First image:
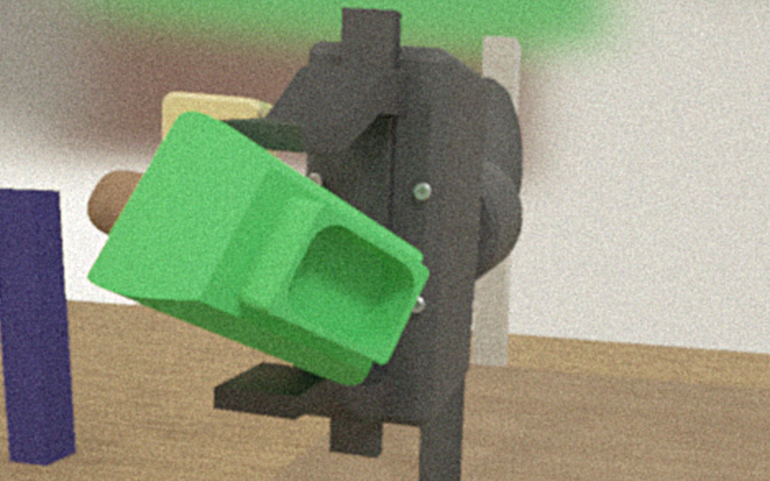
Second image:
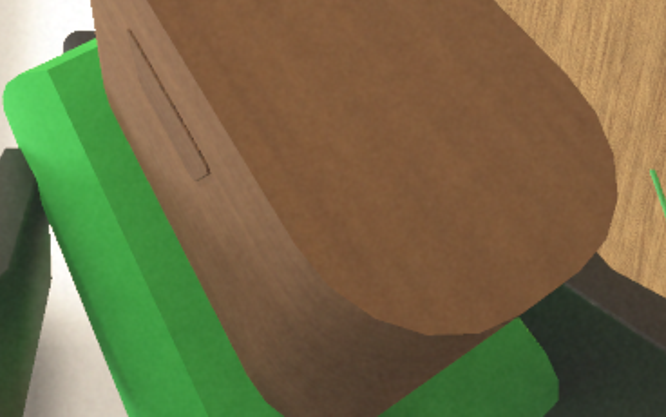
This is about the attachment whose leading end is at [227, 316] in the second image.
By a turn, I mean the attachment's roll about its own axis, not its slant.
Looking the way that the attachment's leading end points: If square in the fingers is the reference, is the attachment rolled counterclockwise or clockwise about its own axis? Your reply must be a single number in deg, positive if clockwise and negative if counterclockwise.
-28

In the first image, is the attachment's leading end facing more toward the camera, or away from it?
Toward

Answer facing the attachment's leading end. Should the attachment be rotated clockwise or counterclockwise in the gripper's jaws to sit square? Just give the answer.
Counterclockwise

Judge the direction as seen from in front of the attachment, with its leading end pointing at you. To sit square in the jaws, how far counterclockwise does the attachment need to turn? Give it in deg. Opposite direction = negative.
28

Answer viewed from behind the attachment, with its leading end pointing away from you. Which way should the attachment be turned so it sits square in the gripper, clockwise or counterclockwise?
Clockwise
